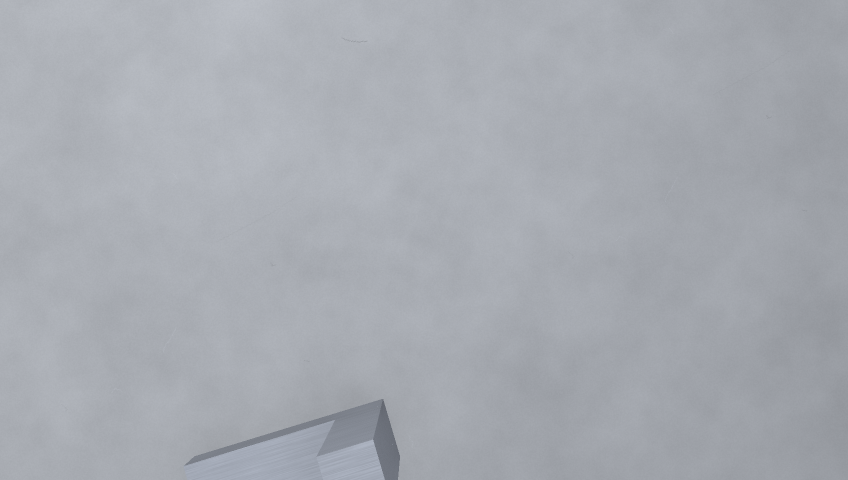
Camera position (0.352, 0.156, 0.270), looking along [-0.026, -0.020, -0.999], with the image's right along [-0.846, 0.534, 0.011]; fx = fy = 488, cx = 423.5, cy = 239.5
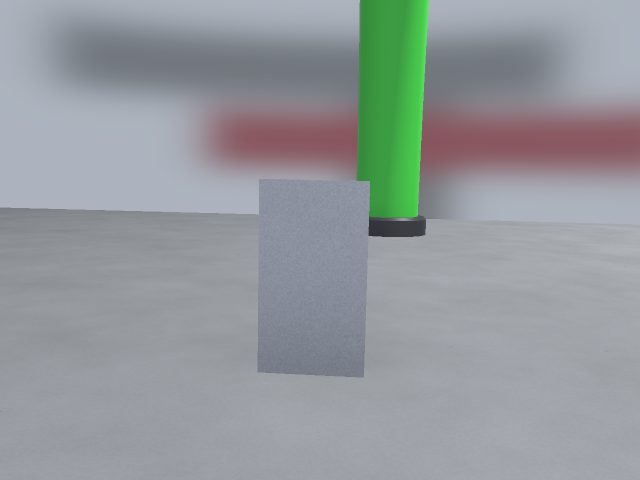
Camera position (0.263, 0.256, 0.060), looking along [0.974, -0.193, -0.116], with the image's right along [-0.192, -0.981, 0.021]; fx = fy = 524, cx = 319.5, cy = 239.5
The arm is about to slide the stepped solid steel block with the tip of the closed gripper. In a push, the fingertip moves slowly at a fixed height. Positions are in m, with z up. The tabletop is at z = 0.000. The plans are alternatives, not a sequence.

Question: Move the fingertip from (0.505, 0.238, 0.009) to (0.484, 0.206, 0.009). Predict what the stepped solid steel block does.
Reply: It slides, and turns clockwise by about 25° (seen from above).

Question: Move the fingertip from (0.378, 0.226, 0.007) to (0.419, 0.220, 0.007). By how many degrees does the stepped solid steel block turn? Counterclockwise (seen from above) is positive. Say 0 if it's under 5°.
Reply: 0

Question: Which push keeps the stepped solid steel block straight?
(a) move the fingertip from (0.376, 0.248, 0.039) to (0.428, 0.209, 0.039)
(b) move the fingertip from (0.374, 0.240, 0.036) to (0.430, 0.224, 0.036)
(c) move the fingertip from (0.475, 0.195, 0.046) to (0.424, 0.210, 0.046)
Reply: (b)

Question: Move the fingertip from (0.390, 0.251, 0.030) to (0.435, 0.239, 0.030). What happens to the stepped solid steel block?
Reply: It slides, and turns clockwise by about 15° (seen from above).
